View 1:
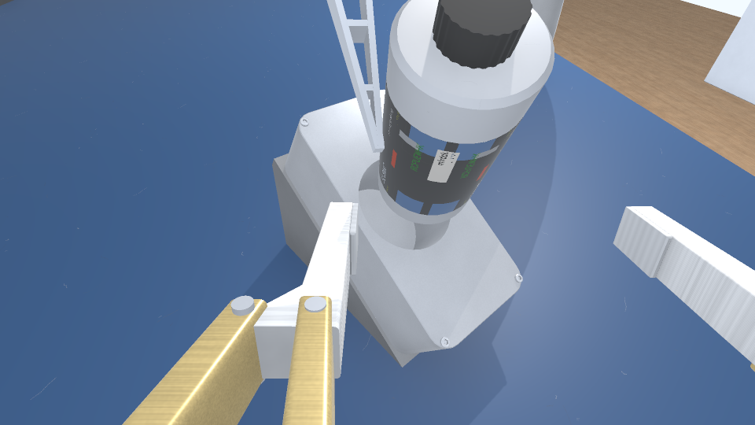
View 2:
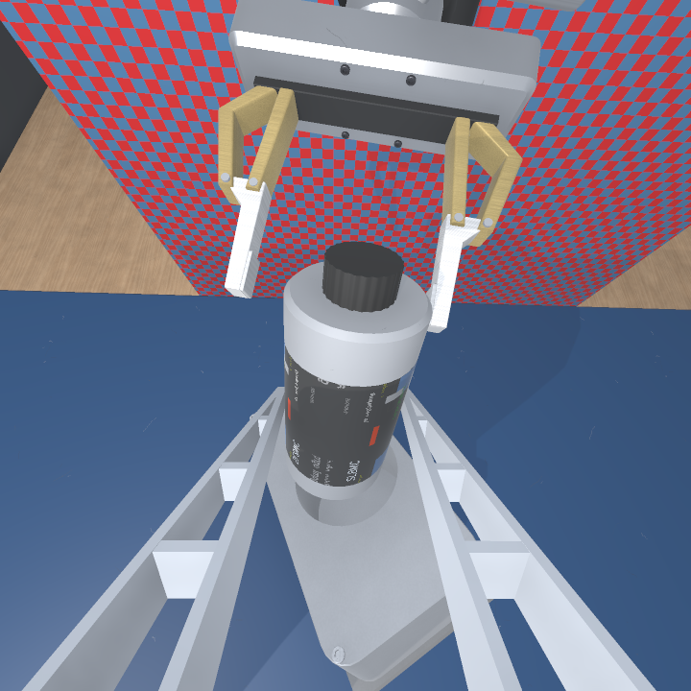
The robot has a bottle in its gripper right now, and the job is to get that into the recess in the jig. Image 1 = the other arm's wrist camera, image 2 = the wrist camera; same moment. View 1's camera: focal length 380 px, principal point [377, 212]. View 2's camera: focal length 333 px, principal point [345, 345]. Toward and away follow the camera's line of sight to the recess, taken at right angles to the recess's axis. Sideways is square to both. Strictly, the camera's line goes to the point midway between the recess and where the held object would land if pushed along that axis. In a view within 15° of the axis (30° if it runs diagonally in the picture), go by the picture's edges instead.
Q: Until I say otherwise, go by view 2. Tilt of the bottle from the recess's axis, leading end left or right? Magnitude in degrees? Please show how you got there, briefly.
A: Leading end at [334, 454]
50 mm back along its center line: [344, 389]
If it were straight, that would be at [304, 391]
The difference has a component of 35.9 px right
At about 2.33 px/mm, that's 35.9 / 2.33 = 15.4 mm
Its back end leans asin(15.4 / 50) = 18° that way, so its leading end points left
=> Left, 18°
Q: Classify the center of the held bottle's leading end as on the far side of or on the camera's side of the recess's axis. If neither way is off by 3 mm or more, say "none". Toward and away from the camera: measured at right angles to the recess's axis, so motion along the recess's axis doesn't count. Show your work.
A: View 2: leading end at [334, 454], recess at [345, 470]
View 1: leading end at [424, 181], recess at [406, 200]
Let g be the gap along the axis, d the offset away from view 2's camera, and s the offset to the right in view 2
s ≈ -1.6 mm
In view 2 it looks 9.9 mm out along the axis: 0.54 g + 0.84 d + 0.01 s = 9.9
In view 1 it looks 14.0 mm out along the axis: 0.59 g - 0.22 d - 0.77 s = 14.0
Solving: g = 21.0 mm, d = -1.7 mm
=> none
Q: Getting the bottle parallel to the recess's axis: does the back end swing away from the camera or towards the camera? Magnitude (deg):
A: Away, 8°
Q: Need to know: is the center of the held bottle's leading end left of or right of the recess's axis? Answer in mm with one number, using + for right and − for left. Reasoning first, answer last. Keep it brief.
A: Leading end at [334, 454], recess at [345, 470]
Gap along the axis ≈ 21.0 mm
Pushed straight in, it lands at [343, 474]
Its miss has a component of 2.9 px left
Scale that way ≈ 1.79 px/mm
Offset = 2.9 / 1.79 = 1.6 mm
=> -1.6
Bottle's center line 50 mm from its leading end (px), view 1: [442, 129]
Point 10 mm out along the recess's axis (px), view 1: [414, 193]
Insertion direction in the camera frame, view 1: [-0.37, 0.38, 0.85]
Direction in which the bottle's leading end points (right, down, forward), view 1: [-0.04, 0.37, 0.93]
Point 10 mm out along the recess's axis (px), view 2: [341, 461]
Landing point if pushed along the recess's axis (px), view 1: [407, 197]
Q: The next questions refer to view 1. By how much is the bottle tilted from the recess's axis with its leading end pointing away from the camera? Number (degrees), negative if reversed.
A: 15
